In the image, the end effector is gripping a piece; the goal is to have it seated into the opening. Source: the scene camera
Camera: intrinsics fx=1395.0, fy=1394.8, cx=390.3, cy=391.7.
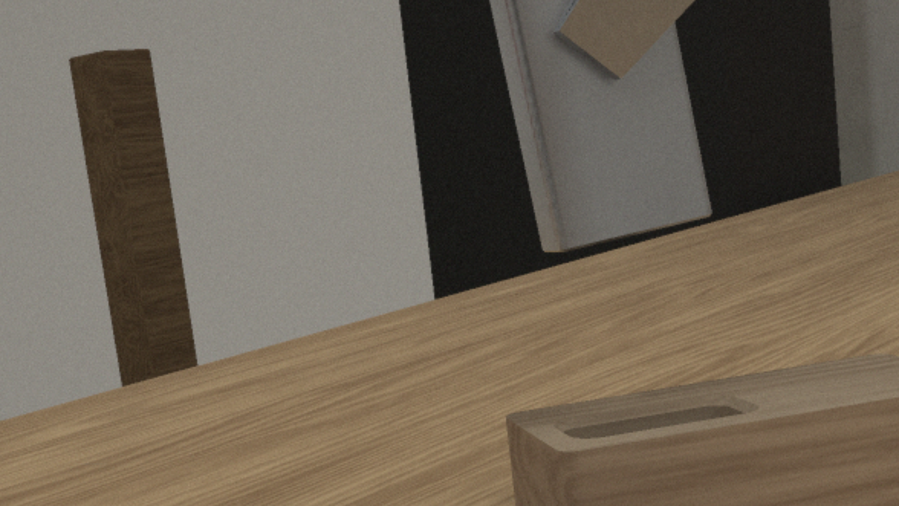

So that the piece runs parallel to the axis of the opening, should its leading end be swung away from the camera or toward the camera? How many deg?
away, 1°
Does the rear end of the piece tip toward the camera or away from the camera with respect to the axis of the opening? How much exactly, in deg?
away, 1°
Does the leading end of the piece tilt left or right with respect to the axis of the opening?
right
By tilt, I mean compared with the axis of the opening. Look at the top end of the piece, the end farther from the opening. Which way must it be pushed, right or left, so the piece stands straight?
Right
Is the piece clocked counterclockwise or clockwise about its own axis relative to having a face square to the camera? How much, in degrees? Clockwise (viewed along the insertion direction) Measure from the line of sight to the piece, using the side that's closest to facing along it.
counterclockwise, 20°
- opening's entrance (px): x=654, y=416
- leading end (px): x=627, y=234
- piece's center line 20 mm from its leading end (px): x=609, y=146
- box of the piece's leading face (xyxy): [544, 215, 712, 252]
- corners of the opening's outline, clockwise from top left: x=556, y=422, x=720, y=395, x=756, y=409, x=583, y=438
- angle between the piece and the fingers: 47°
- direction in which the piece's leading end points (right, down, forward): [0.22, 0.96, 0.14]
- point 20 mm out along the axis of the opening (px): x=647, y=331
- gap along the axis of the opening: 43 mm
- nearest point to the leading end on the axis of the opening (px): x=638, y=232
